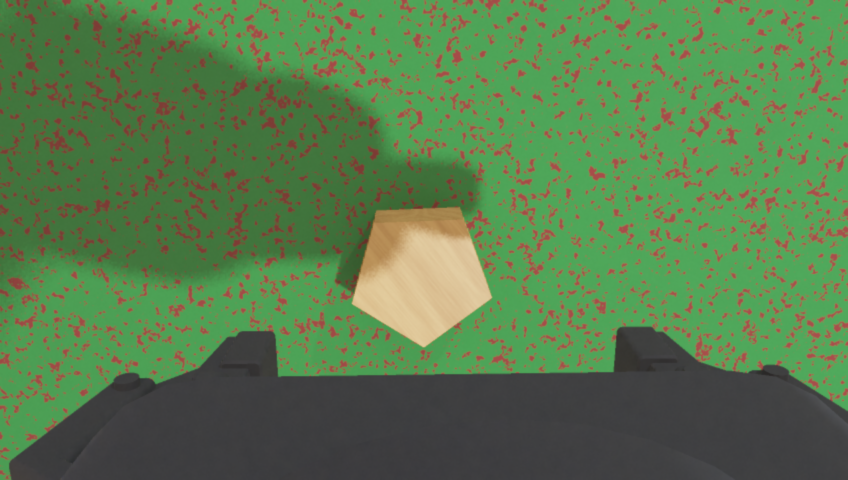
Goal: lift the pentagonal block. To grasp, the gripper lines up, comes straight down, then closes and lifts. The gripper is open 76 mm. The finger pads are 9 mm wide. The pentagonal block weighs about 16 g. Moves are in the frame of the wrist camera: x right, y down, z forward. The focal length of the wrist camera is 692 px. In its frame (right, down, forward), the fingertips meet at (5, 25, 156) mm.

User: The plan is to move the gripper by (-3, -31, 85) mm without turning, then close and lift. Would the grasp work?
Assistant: Yes.

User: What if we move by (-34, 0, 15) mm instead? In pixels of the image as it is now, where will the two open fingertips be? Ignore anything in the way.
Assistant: (150, 344) and (459, 341)

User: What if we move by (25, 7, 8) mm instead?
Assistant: (391, 377) and (710, 373)
